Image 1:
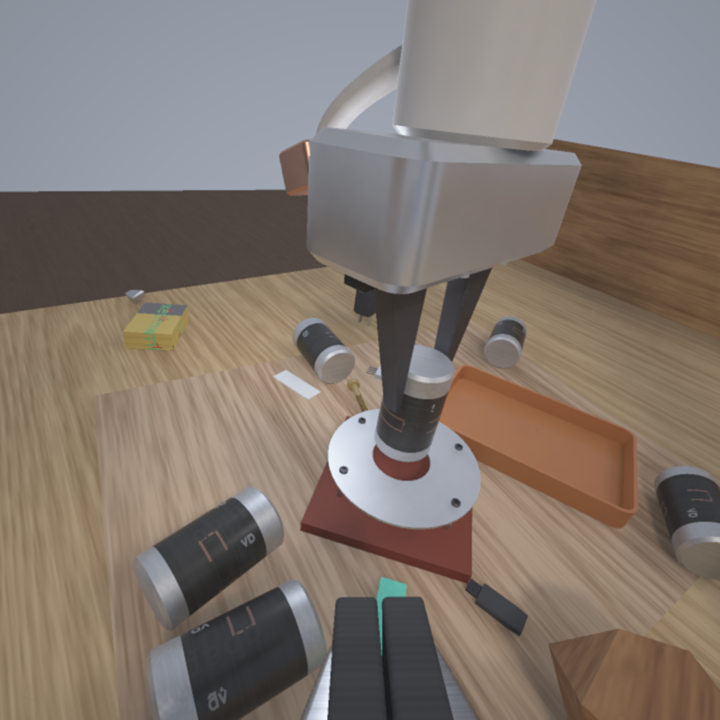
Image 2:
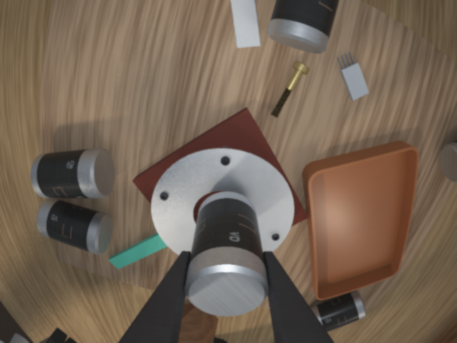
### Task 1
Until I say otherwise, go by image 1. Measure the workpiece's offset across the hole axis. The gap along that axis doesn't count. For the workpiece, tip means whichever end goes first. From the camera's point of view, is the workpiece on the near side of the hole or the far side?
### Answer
The far side.
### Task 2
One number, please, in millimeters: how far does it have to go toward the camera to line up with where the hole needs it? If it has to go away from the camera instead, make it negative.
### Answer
+6.2 mm
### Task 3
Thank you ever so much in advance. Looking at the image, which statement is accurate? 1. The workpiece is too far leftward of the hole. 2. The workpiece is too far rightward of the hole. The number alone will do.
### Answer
1
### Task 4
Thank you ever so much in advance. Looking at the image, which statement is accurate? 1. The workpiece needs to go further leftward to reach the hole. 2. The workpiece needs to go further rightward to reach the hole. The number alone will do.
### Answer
2
